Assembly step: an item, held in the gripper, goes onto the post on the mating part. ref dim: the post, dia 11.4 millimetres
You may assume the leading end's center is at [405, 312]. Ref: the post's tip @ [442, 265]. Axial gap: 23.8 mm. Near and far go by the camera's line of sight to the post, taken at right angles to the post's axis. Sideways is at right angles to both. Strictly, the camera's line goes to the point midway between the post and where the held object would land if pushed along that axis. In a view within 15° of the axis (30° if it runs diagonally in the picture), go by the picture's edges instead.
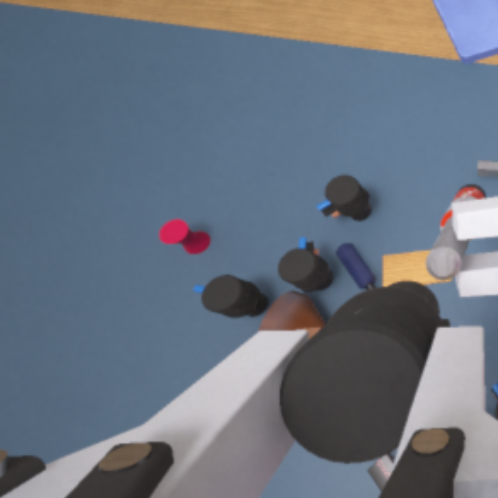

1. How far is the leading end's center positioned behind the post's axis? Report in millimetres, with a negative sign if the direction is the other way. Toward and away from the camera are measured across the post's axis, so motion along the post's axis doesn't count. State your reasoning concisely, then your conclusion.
Leading end at [405, 312], post at [442, 265]
Gap along the axis ≈ 23.8 mm
Pushed straight on, it lands at [422, 280]
Its miss has a component of 22.0 px away from the viewer
Scale that way ≈ 3.02 px/mm
Offset = 22.0 / 3.02 = 7.3 mm
Final answer: 7.3
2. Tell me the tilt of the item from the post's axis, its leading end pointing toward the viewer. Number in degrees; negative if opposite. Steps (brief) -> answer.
If it were straight, the item would be seen about 27° from end-on
It's seen about 19° from end-on
Its back end leans 27 - 19 = 8° toward the viewer, so its leading end points away from the viewer
Final answer: -8
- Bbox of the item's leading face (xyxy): [371, 280, 439, 345]
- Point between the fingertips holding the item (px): [374, 372]
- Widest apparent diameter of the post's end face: 23 px
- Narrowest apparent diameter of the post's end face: 22 px
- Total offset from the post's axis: 8.3 mm
